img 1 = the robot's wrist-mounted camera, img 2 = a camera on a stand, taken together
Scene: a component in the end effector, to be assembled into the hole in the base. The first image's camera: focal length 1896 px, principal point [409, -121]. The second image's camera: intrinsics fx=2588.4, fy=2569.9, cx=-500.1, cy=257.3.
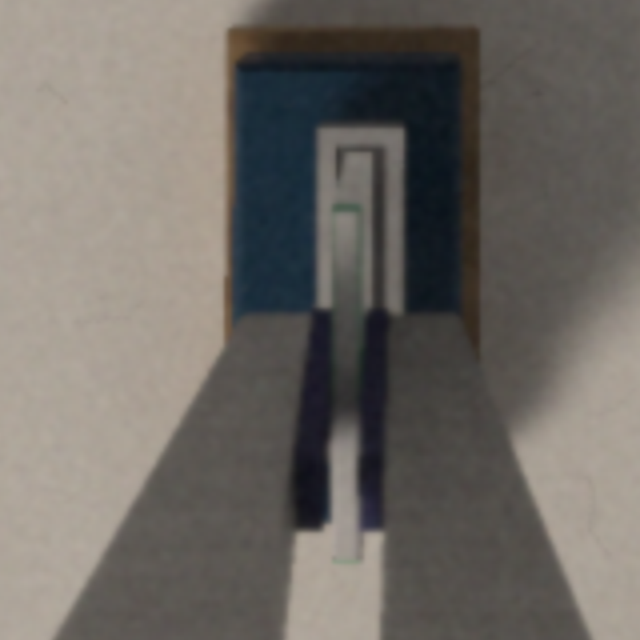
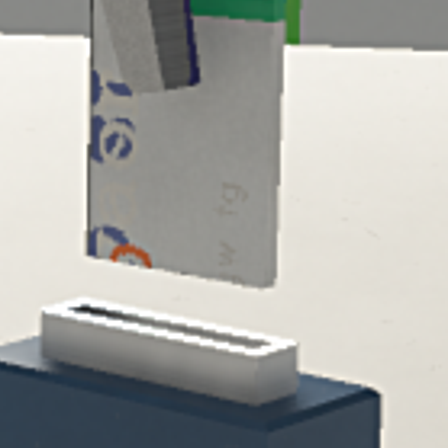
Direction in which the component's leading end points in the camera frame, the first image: [0.00, 0.02, 1.00]
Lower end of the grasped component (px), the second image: [178, 271]
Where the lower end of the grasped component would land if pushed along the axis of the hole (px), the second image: [176, 327]
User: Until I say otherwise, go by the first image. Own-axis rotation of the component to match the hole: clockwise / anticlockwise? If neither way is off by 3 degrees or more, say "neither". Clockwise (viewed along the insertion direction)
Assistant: neither
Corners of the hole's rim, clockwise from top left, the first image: [335, 145], [385, 145], [385, 443], [335, 443]
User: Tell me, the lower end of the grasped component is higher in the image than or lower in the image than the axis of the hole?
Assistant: Higher
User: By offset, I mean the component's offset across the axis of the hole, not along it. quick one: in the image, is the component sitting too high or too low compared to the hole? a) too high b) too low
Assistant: a
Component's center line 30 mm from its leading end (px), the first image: [347, 378]
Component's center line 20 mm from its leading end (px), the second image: [182, 95]
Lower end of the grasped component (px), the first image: [358, 293]
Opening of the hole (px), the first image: [360, 294]
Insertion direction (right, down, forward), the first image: [0.00, 0.02, 1.00]
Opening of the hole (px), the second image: [166, 325]
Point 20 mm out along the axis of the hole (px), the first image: [354, 345]
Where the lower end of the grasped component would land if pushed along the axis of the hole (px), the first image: [360, 278]
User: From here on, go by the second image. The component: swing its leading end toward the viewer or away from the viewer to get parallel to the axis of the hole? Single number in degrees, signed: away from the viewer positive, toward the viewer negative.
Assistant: 0.0
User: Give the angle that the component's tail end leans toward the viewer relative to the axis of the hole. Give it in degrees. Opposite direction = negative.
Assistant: 0.0
